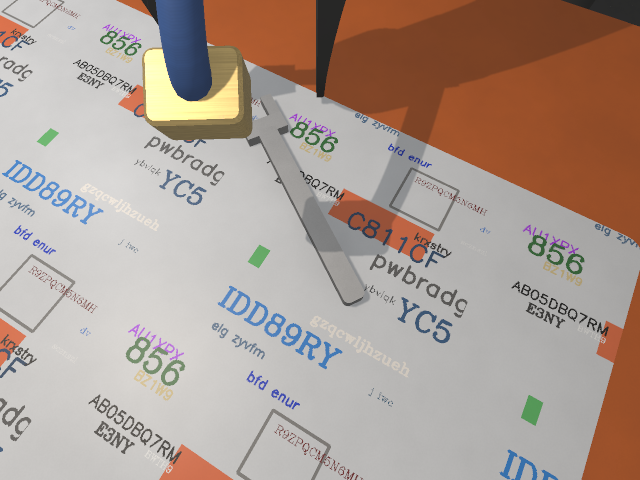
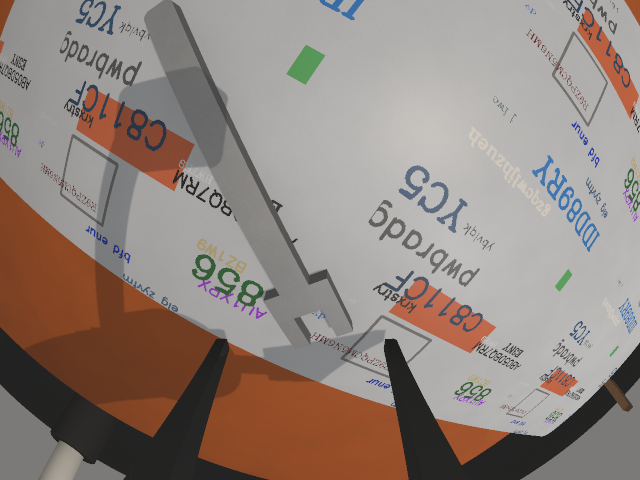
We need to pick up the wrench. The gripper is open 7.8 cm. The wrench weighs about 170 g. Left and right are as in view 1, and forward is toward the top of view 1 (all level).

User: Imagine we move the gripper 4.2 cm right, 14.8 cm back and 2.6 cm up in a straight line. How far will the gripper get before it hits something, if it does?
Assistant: All the way
